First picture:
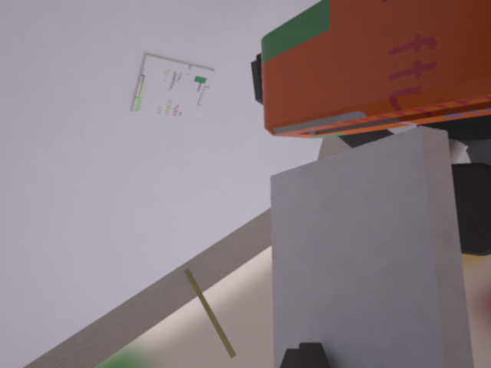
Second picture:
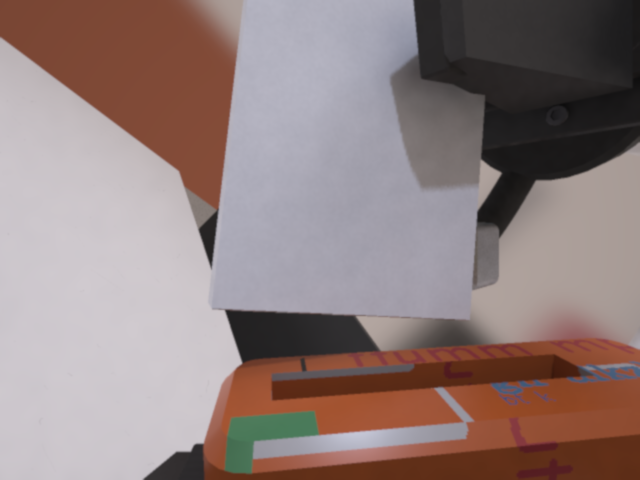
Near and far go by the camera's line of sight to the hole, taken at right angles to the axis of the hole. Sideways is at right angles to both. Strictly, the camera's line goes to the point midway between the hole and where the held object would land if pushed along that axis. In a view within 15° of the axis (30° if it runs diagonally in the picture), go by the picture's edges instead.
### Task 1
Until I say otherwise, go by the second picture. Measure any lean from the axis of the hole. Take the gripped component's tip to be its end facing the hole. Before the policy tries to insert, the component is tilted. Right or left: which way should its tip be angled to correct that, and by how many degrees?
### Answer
Right, 5 degrees
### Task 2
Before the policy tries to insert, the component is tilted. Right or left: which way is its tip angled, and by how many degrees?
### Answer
Left, 5 degrees
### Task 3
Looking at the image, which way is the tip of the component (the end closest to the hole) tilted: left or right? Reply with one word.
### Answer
left
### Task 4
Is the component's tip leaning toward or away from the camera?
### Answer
It's leaning toward the camera.
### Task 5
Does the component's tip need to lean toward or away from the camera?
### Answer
It needs to lean away from the camera.
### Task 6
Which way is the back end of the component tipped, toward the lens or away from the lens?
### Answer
Away from the lens
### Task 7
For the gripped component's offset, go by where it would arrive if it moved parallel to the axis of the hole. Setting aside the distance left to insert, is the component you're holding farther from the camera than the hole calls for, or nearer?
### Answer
Farther
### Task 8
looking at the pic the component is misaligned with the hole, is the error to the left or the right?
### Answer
to the left
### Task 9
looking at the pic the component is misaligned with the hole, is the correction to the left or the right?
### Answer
to the right
